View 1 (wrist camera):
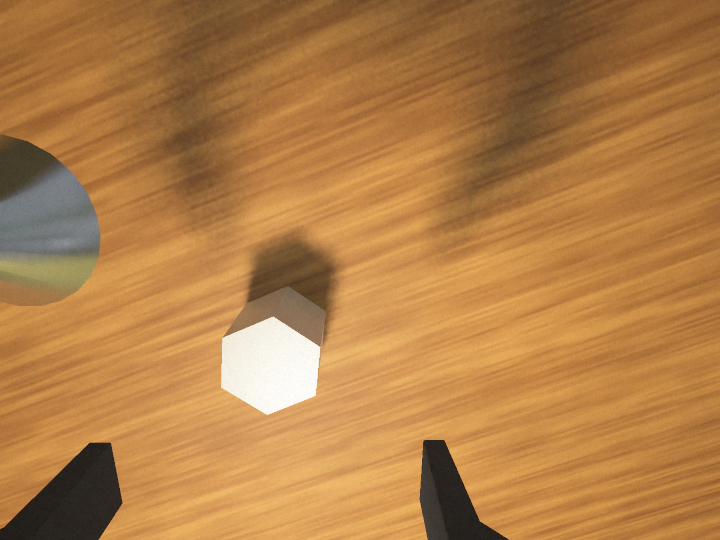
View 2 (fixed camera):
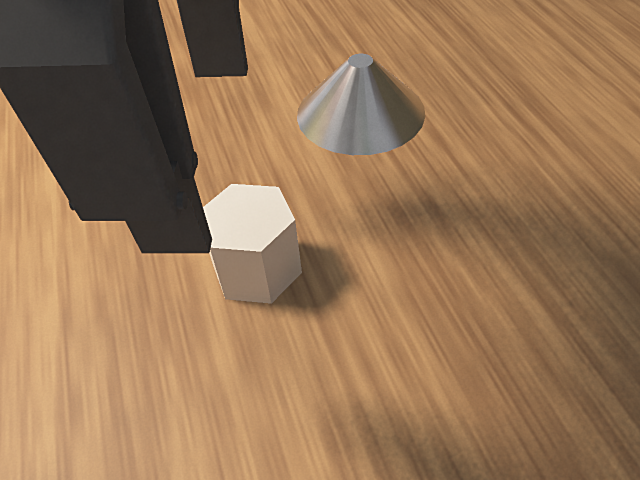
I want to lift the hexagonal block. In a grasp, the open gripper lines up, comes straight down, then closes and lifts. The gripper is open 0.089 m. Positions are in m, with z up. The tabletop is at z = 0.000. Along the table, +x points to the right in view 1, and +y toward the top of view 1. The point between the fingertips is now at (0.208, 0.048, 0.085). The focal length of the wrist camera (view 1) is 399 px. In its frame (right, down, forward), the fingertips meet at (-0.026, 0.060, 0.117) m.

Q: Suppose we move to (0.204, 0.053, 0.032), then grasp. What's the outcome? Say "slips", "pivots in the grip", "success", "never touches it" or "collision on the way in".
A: success
